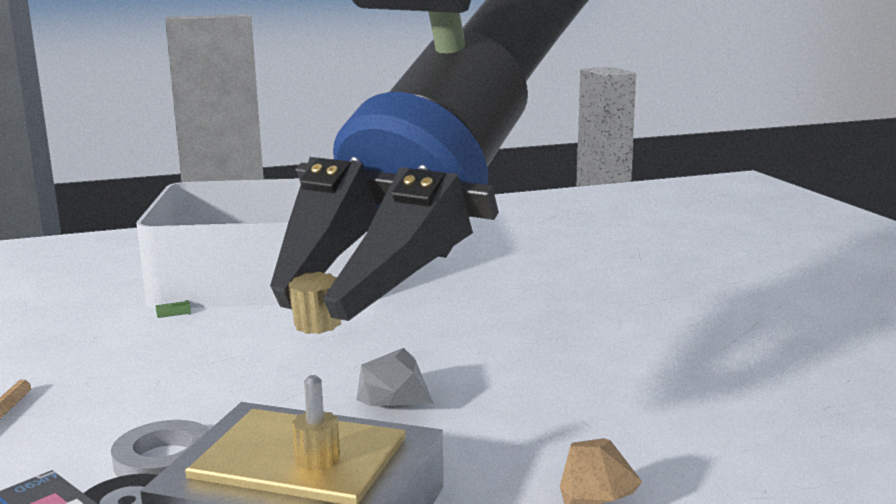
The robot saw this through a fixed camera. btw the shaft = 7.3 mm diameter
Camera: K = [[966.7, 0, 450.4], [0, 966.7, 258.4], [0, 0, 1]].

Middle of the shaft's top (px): [312, 376]
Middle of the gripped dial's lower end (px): [318, 323]
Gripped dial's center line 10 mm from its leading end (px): [315, 300]
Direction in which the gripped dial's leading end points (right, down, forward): [0.05, 0.92, 0.39]
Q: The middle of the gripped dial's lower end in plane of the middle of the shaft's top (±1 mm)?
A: No
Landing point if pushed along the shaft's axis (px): [321, 381]
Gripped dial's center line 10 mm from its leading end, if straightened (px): [316, 299]
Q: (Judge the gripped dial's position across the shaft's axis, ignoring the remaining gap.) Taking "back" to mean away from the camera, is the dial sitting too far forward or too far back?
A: too far forward
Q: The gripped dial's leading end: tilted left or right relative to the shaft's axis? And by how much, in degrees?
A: 3° right
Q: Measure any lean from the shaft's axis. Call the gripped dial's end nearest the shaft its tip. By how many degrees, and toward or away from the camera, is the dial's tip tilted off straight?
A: 4 degrees, away from the camera.
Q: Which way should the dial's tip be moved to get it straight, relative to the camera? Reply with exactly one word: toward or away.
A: toward
